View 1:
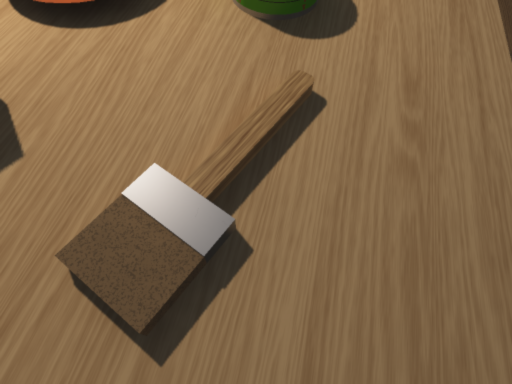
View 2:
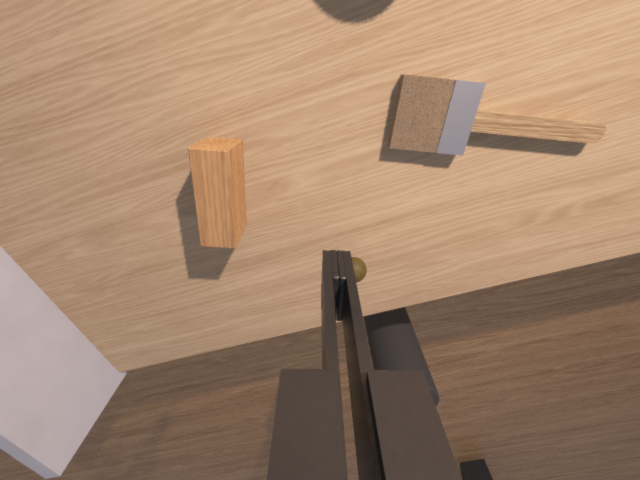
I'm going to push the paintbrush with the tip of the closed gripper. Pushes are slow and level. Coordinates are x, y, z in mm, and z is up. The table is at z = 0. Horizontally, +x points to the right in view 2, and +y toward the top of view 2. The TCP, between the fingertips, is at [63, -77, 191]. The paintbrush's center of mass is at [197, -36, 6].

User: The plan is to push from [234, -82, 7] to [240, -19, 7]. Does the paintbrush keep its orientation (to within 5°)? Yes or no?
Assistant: No
